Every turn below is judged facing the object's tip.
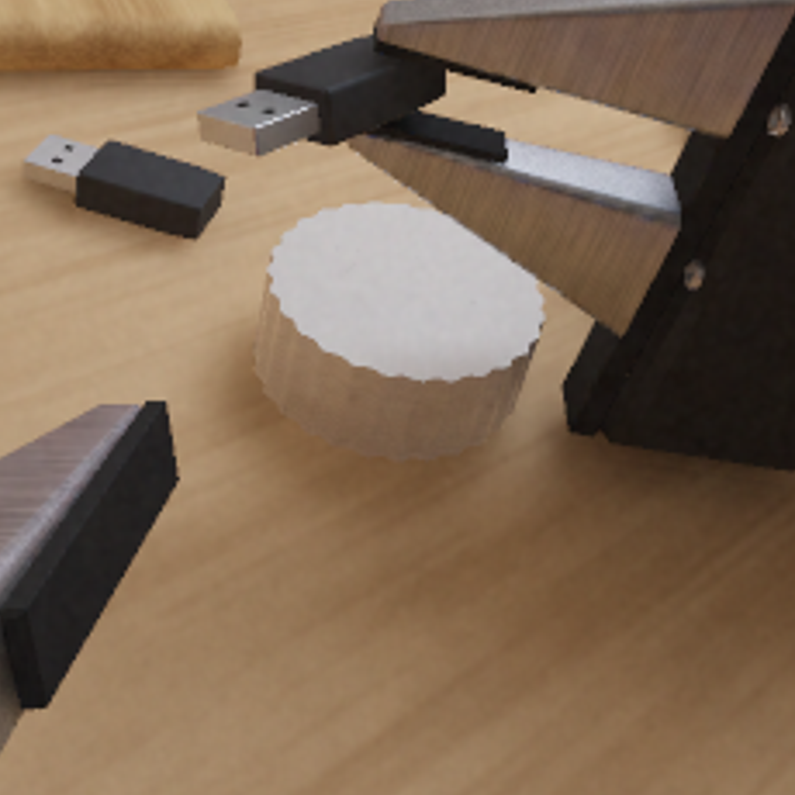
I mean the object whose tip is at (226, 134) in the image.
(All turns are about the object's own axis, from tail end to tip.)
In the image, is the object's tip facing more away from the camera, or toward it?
toward
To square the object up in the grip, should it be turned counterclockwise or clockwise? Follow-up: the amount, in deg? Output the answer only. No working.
24° clockwise
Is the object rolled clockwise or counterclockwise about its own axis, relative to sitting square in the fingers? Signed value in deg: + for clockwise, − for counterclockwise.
-24
